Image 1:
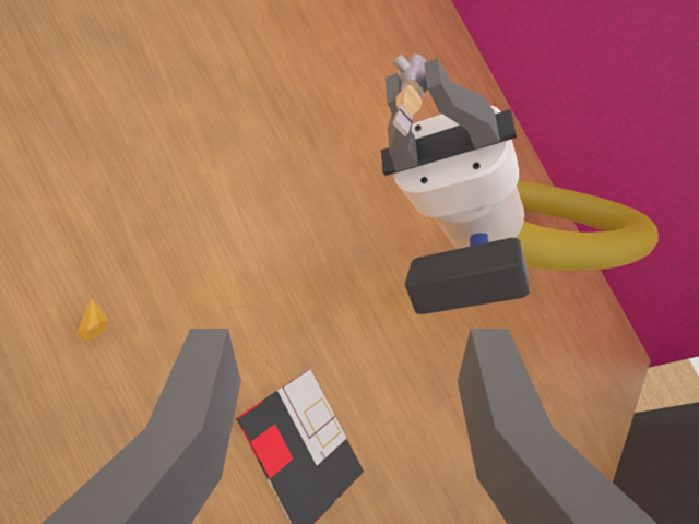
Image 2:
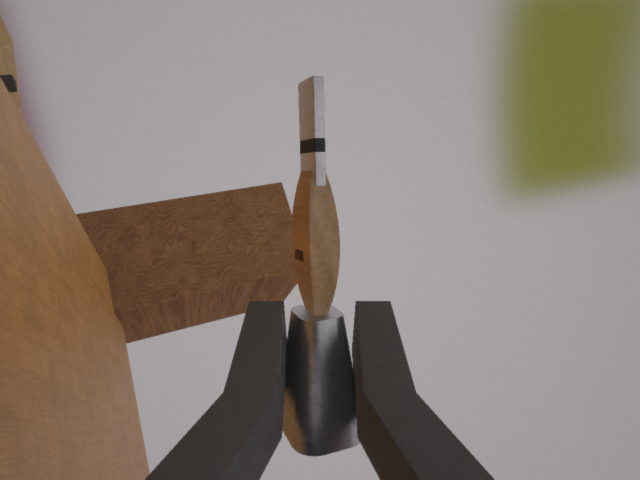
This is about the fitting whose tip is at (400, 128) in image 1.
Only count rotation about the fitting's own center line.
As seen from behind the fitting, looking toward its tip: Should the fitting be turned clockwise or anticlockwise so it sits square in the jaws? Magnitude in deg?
22 deg anticlockwise
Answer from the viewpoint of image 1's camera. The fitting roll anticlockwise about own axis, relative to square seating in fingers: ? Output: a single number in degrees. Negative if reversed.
22
